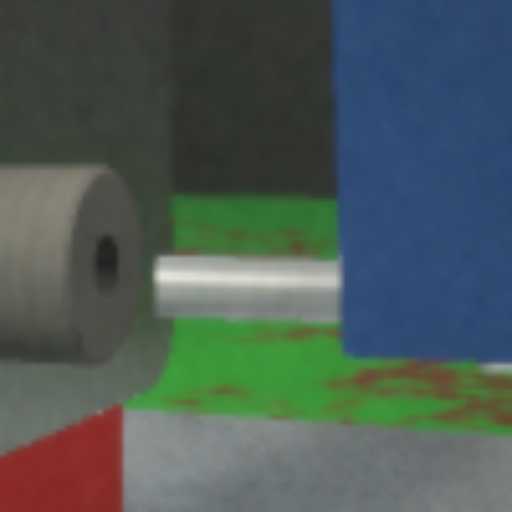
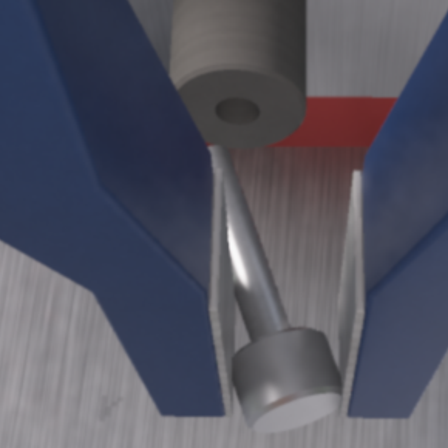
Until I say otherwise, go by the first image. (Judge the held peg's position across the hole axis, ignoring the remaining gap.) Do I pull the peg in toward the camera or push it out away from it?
Push it out away from the camera, 2.6 mm.
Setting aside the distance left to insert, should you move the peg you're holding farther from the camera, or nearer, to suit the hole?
Farther
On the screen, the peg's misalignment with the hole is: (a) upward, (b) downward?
(b) downward
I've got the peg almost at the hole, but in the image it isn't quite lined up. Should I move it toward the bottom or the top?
top
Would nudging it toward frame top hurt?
No
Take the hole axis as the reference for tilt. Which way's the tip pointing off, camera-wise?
Toward the camera.
